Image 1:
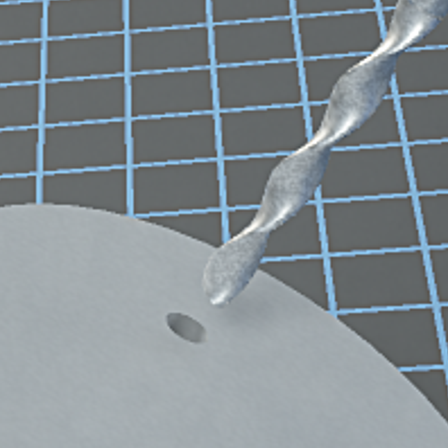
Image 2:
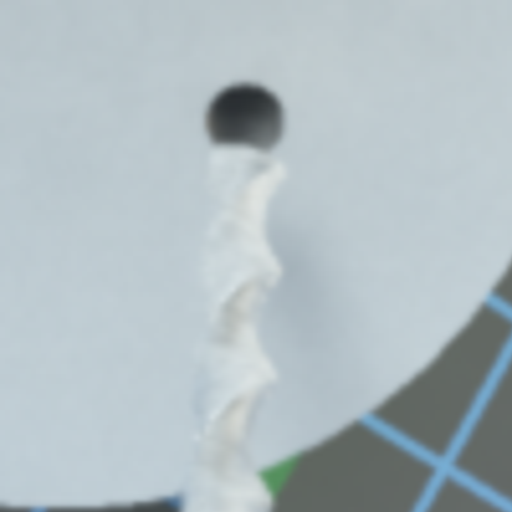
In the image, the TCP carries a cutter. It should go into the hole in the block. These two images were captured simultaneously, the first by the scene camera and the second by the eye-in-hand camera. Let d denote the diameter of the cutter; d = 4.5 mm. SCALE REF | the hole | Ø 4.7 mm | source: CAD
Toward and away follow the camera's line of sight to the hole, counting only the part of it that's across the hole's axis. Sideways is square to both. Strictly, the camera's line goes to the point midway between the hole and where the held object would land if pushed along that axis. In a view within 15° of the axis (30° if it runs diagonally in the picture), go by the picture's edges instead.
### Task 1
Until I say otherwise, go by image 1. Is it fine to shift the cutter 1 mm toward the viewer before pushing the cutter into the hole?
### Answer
Not yet. Tilt the cutter's rear end 4.7° to the left and 2.3° toward the viewer, pivoting on its leading end. Then make that move, and push it straight in.
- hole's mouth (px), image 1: [187, 328]
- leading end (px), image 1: [212, 293]
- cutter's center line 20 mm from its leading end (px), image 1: [324, 140]
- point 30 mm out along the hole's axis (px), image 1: [330, 87]
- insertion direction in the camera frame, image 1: [-0.39, 0.82, 0.43]
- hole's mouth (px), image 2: [245, 121]
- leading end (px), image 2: [247, 163]
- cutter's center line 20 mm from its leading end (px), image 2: [236, 344]
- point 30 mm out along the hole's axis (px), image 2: [252, 351]
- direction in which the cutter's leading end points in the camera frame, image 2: [0.04, -0.63, 0.78]
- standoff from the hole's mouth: 4 mm
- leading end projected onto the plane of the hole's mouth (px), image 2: [247, 133]
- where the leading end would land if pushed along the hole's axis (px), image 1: [192, 327]
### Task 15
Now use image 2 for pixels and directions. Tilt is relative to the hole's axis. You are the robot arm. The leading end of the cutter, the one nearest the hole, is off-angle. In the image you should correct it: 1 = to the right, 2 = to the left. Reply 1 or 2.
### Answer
2
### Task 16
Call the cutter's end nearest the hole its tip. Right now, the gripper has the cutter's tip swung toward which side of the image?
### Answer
Right
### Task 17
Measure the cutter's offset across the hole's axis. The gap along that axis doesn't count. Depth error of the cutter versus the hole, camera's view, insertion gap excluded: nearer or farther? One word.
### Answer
farther
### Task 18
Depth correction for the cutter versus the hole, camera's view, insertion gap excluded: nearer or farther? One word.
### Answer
nearer
